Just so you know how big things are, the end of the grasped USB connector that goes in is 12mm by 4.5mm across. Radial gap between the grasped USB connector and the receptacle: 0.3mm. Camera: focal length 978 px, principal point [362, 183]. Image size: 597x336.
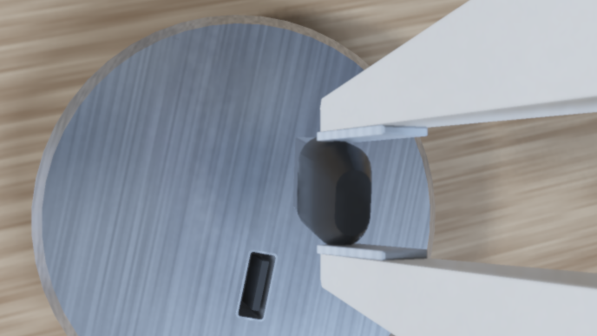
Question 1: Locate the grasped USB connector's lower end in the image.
[306, 172]
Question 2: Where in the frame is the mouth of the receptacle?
[256, 285]
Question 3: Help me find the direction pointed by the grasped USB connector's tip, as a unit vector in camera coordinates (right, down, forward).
[-0.27, -0.15, 0.95]
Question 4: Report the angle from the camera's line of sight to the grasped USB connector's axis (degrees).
15
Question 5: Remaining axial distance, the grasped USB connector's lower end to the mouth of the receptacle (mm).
Can't tell exactly when looking along the axis: probably 10 to 30 mm. A side view would settle it.
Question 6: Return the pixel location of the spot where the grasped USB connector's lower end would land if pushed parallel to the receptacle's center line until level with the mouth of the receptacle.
[280, 168]
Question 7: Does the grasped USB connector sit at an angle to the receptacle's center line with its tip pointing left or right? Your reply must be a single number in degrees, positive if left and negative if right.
-1
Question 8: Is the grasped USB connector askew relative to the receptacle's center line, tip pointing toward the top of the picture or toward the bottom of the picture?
Up
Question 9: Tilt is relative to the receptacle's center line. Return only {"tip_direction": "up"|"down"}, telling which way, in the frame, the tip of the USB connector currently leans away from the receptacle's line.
{"tip_direction": "up"}
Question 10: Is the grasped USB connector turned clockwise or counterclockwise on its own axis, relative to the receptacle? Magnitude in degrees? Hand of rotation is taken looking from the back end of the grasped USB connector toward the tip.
11° counterclockwise
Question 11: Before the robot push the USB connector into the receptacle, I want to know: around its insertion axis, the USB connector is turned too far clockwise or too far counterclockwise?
Too far counterclockwise
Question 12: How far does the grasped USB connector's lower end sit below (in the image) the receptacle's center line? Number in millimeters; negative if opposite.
-22.3
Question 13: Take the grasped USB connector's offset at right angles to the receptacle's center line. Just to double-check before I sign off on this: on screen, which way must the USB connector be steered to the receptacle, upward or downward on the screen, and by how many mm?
Downward, 22.3 mm
